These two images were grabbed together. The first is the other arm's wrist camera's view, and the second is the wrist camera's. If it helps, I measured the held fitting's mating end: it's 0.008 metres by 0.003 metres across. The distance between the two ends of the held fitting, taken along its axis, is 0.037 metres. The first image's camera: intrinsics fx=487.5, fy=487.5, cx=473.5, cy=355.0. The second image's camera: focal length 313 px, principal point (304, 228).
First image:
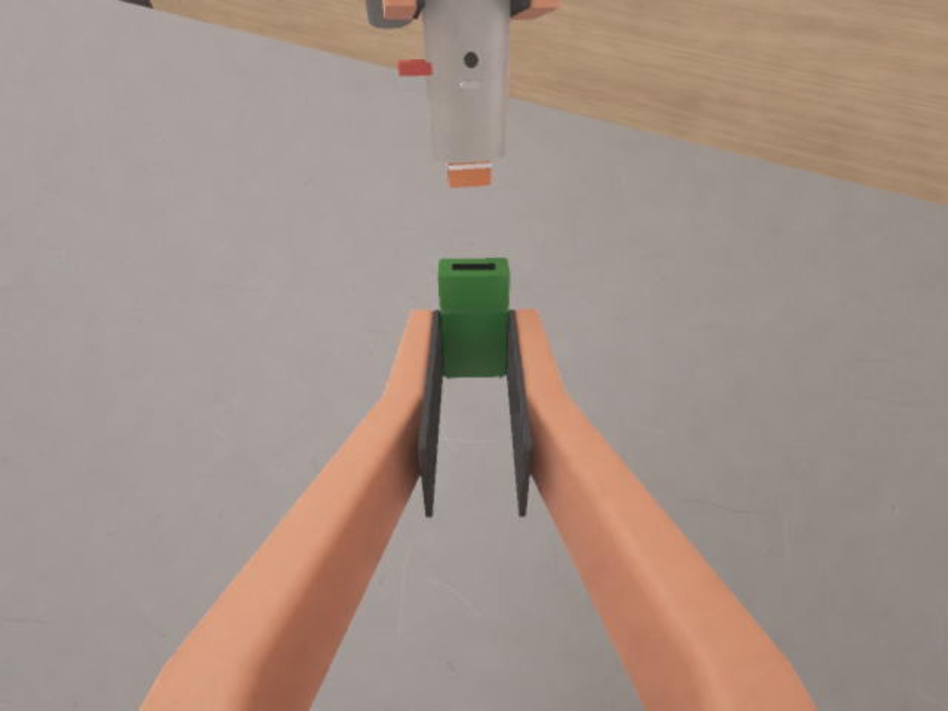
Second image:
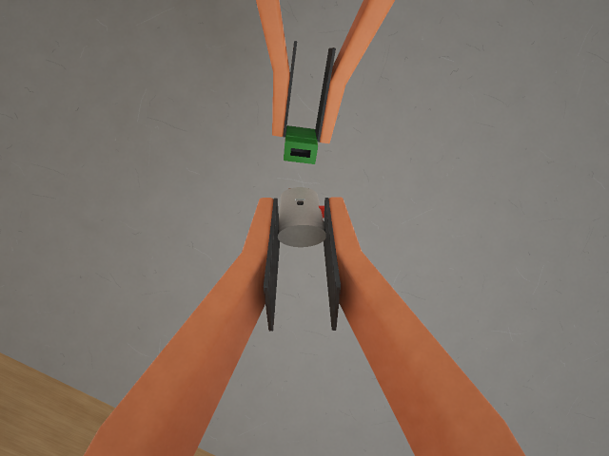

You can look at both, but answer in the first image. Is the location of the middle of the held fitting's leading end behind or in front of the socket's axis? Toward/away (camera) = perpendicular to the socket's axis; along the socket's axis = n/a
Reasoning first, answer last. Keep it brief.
The first image: leading end at (469, 184), socket at (473, 266)
The second image: leading end at (298, 191), socket at (300, 152)
Let g be the gap along the axis, d the offset away from the first image's camera, and s the offset to the right in the first image
s ≈ -0.7 mm
In the first image it looks 15.9 mm out along the axis: 0.92 g + 0.4 d = 15.9
In the second image it looks 14.8 mm out along the axis: 0.34 g + 0.93 d - 0.17 s = 14.8
Solving: g = 12.4 mm, d = 11.3 mm
So: Behind

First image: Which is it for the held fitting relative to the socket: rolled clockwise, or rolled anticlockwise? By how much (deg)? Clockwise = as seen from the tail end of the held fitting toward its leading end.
Anticlockwise, 8 deg

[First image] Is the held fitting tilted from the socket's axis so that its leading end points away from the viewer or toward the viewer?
Away
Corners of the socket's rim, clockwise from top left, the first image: (452, 263), (494, 263), (495, 269), (451, 270)
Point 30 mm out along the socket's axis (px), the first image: (472, 87)
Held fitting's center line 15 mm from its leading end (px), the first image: (467, 99)
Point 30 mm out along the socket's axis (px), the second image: (301, 184)
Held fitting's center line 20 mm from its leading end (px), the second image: (300, 212)
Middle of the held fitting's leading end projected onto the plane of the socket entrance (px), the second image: (298, 178)
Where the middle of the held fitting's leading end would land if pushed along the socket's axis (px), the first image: (469, 245)
